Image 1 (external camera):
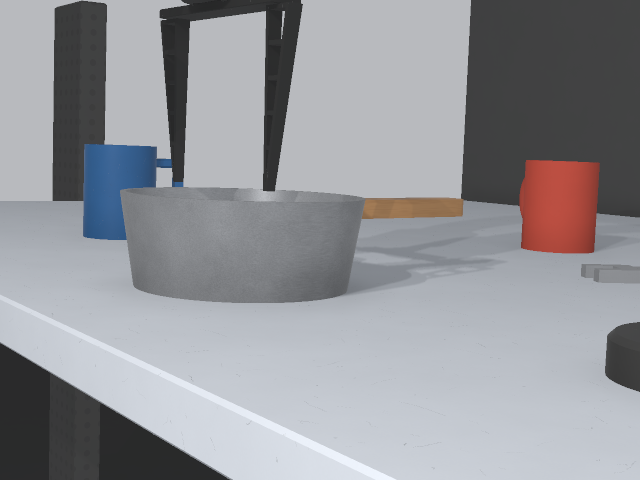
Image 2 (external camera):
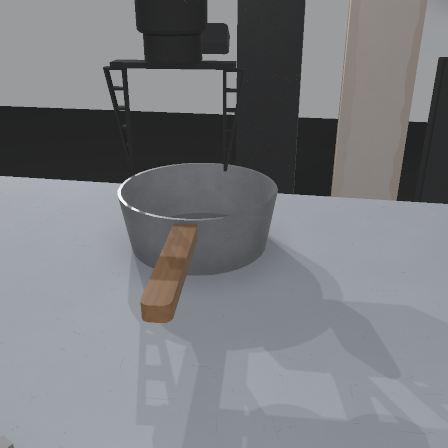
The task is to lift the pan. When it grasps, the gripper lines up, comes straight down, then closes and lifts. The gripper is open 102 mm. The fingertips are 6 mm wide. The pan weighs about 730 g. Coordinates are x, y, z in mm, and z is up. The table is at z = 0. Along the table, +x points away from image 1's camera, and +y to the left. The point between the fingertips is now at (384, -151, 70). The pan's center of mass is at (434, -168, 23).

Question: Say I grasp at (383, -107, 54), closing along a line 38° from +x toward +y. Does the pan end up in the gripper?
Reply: No.
